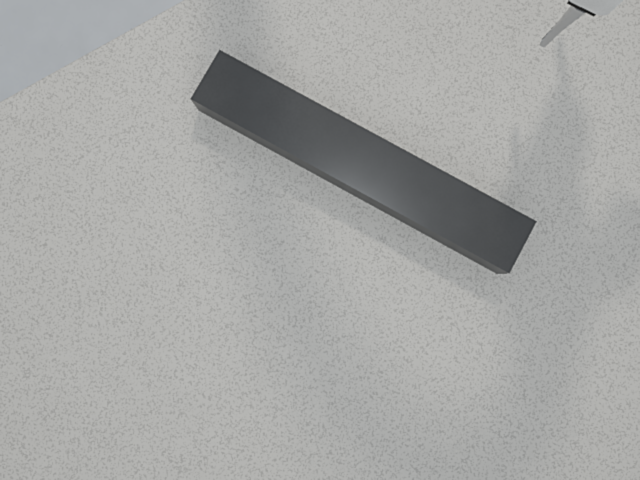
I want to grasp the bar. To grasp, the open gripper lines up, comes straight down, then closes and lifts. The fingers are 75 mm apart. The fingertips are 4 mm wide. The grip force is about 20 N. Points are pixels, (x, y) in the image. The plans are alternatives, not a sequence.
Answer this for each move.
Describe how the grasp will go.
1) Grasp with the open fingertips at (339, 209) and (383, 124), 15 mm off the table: It's held firmly, and lifts cleanly.
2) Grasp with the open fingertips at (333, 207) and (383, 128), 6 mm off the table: It's held firmly, and lifts cleanly.
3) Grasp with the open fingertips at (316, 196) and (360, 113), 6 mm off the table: It's held firmly, and lifts cleanly.
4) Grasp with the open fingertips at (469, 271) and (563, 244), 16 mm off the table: A finger catches its edge, and pushes it aside.
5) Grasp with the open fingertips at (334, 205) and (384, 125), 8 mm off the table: It's held firmly, and lifts cleanly.
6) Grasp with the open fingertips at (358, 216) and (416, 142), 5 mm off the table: It's held firmly, and lifts cleanly.
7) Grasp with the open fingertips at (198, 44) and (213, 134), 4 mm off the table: It slips out as the fingers close.
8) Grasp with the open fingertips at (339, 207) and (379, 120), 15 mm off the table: It's held firmly, and lifts cleanly.
